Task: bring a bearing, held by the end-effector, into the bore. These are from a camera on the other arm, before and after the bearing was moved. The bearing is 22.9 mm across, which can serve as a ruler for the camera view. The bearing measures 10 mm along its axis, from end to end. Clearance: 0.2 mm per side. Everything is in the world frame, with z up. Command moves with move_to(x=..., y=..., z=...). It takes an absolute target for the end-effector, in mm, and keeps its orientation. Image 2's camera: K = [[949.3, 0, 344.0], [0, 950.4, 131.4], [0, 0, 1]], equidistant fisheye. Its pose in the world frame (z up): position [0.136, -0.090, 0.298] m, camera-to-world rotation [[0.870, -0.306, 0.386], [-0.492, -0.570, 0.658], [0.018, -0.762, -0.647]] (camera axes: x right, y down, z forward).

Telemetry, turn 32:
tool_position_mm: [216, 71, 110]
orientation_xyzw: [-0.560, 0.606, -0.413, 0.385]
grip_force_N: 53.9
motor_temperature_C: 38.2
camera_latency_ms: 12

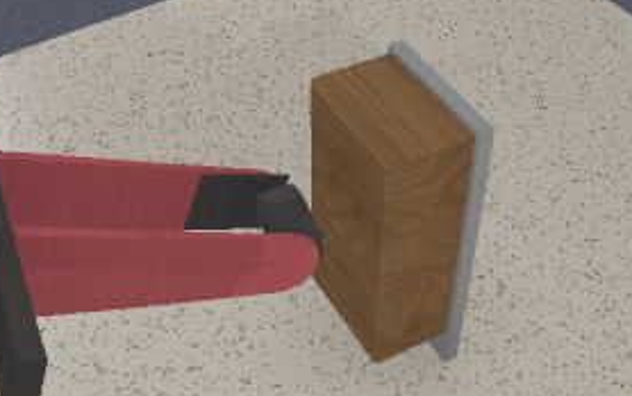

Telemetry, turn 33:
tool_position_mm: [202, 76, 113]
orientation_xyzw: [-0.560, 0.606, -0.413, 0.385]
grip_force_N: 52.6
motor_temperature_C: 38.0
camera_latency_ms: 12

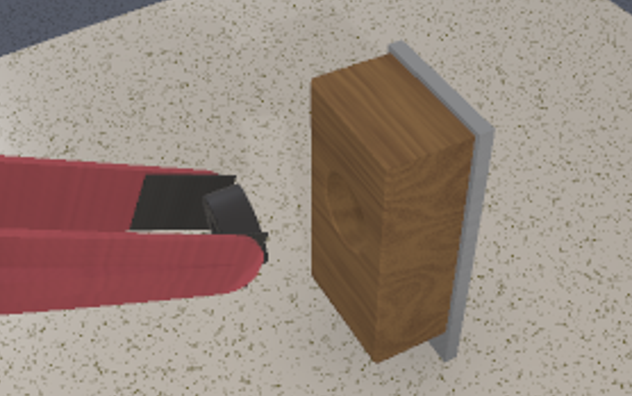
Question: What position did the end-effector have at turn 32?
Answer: [216, 71, 110]
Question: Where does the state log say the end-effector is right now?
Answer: [202, 76, 113]
